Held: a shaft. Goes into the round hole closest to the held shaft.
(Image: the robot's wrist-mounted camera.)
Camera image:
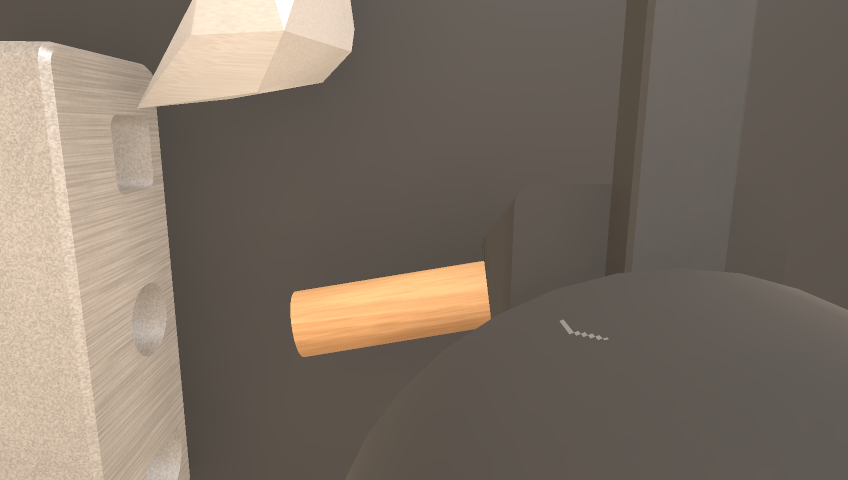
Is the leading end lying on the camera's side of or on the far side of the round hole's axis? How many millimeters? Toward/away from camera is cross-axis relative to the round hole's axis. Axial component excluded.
Camera's side, 3 mm

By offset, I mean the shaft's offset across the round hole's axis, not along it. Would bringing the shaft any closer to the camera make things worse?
Yes

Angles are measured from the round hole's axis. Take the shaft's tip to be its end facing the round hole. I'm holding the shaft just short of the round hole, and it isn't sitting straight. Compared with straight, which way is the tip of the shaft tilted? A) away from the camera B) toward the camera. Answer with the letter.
A

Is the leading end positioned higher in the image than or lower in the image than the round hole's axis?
Lower

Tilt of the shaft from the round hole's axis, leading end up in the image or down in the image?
Down

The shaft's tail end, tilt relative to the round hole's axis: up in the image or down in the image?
Up
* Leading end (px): (299, 324)
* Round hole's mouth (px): (150, 319)
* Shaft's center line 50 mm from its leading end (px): (466, 296)
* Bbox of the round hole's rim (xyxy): [132, 282, 166, 356]
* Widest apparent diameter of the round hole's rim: 74 px
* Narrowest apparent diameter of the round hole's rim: 34 px
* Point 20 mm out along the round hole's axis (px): (218, 318)
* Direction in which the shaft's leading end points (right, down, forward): [-0.99, 0.16, 0.00]
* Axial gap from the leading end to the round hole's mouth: 45 mm
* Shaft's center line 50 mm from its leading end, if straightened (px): (467, 322)
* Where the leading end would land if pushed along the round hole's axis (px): (144, 325)
